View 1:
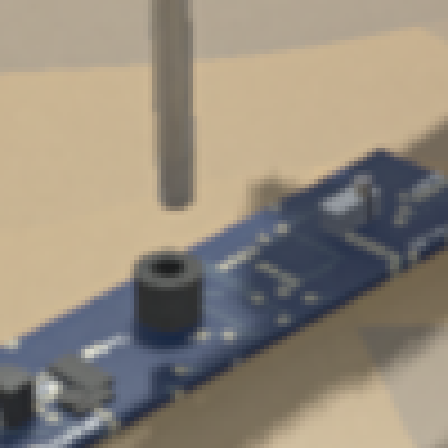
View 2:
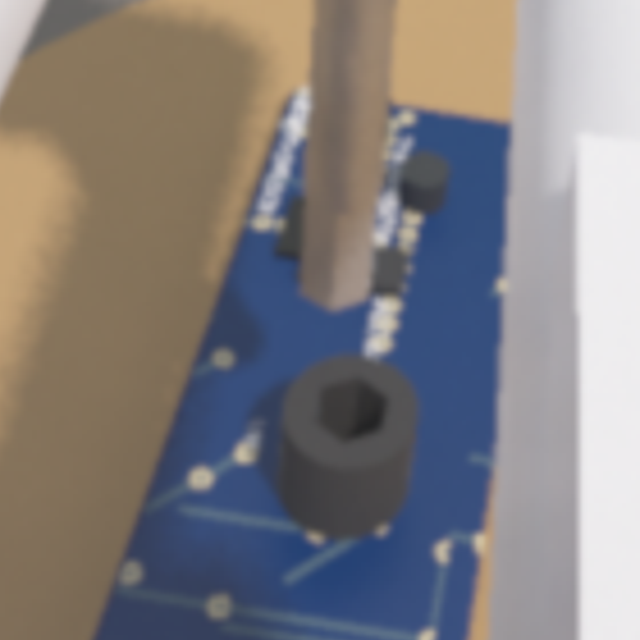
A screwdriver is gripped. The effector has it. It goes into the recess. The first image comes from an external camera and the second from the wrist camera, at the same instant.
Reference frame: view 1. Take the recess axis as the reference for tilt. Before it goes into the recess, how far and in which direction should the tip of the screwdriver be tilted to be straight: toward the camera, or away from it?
2° toward the camera
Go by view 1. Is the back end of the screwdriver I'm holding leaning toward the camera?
Yes.
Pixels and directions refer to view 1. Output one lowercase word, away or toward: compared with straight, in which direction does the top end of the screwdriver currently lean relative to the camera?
toward
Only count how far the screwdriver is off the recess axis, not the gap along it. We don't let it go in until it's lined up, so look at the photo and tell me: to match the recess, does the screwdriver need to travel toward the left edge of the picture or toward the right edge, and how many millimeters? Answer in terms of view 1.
Toward the left edge, 1.6 mm
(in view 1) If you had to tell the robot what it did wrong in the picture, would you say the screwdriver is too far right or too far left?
I'd say it's too far right.
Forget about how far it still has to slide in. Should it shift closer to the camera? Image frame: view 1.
No
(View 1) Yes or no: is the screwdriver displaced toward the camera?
Yes
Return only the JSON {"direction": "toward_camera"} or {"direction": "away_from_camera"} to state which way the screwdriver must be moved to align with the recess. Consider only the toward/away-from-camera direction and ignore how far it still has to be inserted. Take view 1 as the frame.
{"direction": "away_from_camera"}
